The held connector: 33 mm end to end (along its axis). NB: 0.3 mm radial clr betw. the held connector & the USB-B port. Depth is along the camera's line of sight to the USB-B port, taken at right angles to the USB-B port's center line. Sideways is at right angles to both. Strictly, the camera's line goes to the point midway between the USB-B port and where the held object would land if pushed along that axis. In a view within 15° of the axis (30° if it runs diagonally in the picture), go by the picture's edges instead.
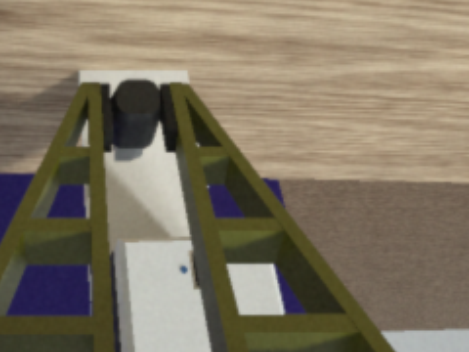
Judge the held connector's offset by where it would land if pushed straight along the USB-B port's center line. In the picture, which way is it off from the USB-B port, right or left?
left

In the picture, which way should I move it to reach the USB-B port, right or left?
right

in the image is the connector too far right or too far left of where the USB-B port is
too far left

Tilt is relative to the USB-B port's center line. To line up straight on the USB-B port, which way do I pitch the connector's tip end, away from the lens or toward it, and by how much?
Toward the lens, 8°

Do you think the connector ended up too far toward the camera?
No
